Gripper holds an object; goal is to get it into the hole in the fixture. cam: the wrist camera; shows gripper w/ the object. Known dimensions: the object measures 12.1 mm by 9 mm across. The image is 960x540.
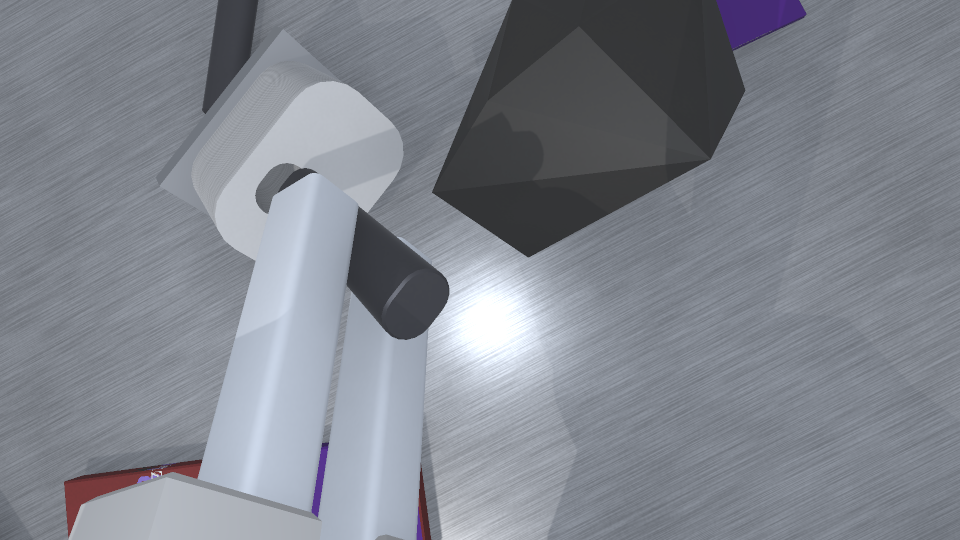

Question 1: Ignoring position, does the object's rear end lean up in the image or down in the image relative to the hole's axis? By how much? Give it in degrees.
up, 4°

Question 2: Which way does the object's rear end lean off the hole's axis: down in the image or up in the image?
up

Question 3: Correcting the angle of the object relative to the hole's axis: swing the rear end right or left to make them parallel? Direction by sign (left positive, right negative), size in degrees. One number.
-2

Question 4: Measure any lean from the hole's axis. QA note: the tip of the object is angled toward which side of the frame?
Right

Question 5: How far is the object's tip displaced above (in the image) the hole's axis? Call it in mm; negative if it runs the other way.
0.6
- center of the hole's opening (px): (282, 189)
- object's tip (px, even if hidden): (300, 191)
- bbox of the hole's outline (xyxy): [255, 163, 307, 215]
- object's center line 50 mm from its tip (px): (375, 265)
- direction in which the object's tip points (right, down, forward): [-0.49, -0.35, 0.80]
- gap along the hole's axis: 4.9 mm
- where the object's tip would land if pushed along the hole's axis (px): (294, 185)
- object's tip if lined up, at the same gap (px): (288, 196)
